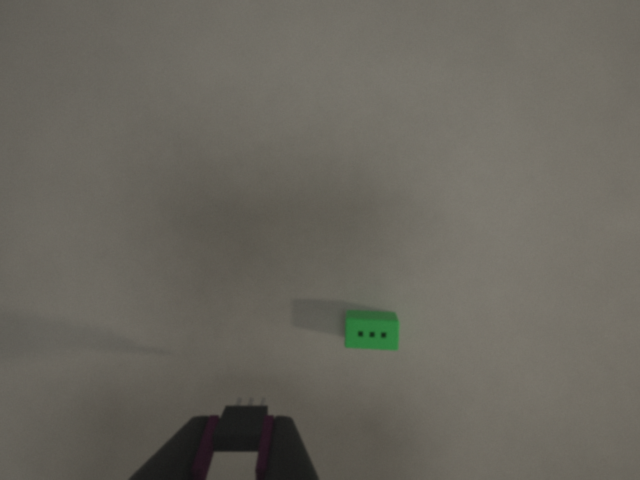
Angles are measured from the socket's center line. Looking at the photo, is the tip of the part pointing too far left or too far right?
It's pointing too far left.
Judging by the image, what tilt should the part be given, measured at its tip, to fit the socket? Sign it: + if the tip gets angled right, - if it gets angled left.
5.1°
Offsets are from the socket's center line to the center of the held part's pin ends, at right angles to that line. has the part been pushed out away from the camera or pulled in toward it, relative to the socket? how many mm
pushed out away from the camera, 25.8 mm
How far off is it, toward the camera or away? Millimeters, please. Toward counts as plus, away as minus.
-25.8 mm
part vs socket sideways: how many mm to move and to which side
29.3 mm, right
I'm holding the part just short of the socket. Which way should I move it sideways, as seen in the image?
Right.
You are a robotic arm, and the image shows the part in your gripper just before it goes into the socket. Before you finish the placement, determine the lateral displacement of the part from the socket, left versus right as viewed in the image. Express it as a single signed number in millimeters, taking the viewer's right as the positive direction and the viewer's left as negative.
-29.3 mm
